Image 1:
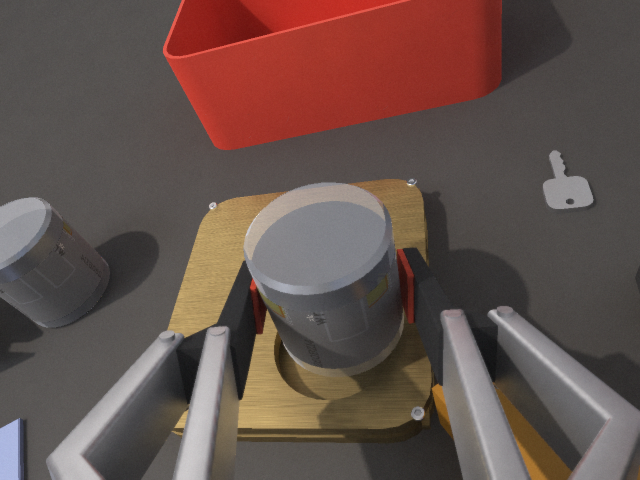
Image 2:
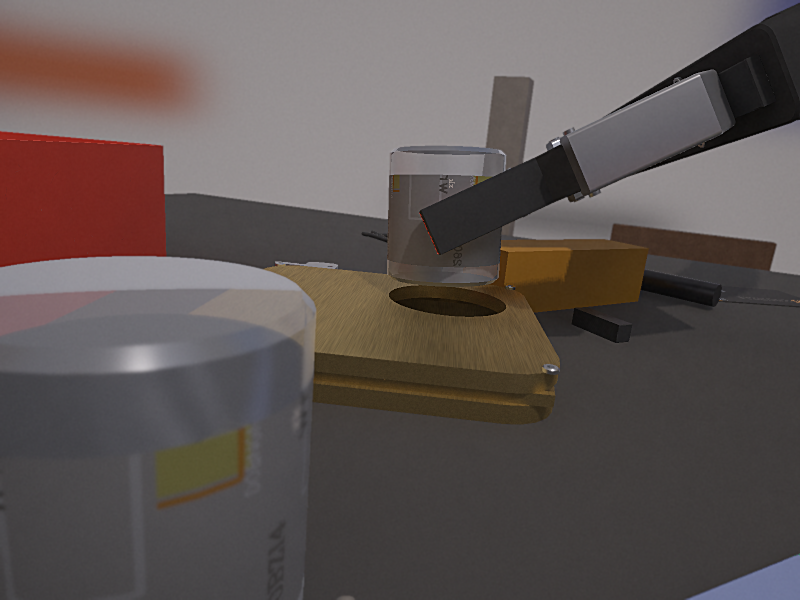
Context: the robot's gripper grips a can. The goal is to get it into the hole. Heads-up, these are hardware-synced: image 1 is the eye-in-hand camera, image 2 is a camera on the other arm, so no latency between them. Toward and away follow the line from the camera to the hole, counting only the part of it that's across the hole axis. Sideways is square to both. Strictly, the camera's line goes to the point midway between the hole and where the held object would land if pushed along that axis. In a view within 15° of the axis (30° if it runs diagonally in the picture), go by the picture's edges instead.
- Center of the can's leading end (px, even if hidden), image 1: [342, 322]
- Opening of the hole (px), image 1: [332, 339]
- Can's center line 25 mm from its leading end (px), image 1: [332, 287]
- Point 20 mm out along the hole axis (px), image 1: [320, 316]
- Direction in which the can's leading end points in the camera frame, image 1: [0.19, 0.67, 0.72]
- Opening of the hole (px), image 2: [447, 299]
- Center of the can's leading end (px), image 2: [442, 278]
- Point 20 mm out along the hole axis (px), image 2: [451, 257]
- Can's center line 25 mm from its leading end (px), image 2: [444, 224]
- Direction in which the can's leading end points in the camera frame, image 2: [-0.03, 0.98, 0.19]
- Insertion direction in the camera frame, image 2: [-0.08, 0.96, 0.26]
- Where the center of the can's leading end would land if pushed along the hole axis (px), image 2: [440, 295]
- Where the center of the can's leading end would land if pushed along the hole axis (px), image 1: [346, 332]
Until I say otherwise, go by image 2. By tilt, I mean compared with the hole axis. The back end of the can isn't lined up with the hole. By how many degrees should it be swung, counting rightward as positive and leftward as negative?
+4°
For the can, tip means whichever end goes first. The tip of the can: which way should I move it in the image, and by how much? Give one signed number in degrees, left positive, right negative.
4°
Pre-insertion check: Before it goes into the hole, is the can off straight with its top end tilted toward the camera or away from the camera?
Its top end is tilted 4° away from the camera.
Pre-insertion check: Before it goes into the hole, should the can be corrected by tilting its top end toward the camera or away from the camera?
Its top end should be tilted 4° toward the camera.
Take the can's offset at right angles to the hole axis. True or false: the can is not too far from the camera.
False
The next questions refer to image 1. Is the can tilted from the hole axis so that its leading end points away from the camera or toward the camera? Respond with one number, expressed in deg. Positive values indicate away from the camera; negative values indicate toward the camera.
-1
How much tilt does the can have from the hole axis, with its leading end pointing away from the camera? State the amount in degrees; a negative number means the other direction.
-1
